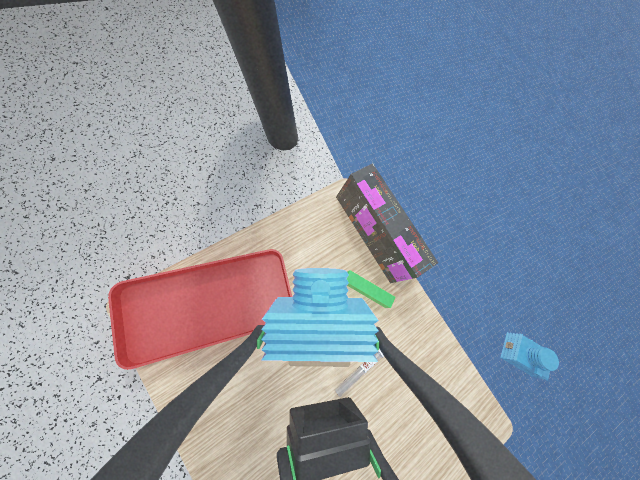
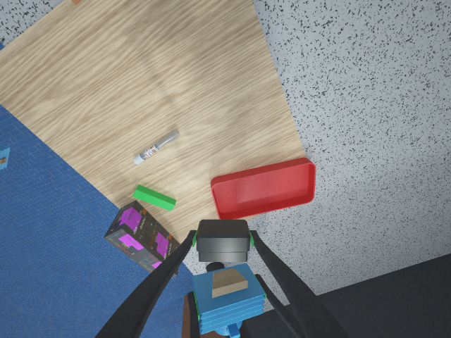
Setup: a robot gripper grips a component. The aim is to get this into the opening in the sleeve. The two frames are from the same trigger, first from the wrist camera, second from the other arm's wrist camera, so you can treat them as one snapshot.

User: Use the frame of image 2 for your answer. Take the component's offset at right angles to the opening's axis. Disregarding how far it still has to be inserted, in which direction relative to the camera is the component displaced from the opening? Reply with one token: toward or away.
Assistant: away
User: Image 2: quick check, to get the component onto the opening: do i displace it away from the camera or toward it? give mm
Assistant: toward the camera, 4.8 mm
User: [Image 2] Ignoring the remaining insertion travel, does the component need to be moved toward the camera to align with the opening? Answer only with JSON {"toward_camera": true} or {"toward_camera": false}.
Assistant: {"toward_camera": true}
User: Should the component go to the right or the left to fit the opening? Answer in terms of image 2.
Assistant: It should go to the left.
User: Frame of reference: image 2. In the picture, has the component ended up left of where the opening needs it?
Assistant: No
